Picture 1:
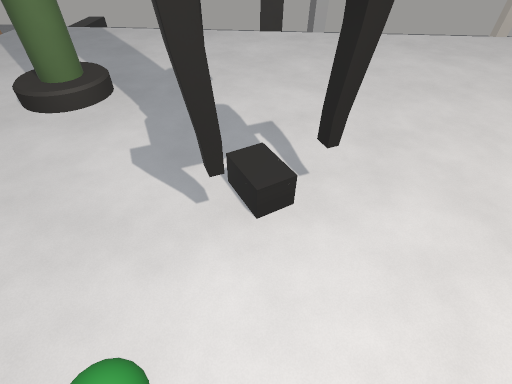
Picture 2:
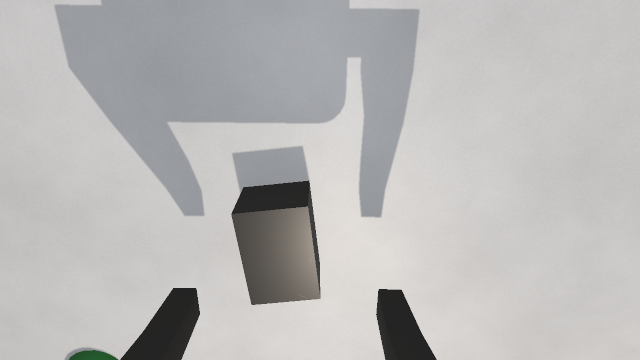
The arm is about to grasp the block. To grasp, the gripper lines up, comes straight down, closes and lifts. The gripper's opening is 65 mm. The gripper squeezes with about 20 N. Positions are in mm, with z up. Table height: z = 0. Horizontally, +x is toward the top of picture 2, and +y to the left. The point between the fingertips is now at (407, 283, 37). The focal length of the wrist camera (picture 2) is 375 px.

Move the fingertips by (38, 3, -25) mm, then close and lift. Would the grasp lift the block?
No.
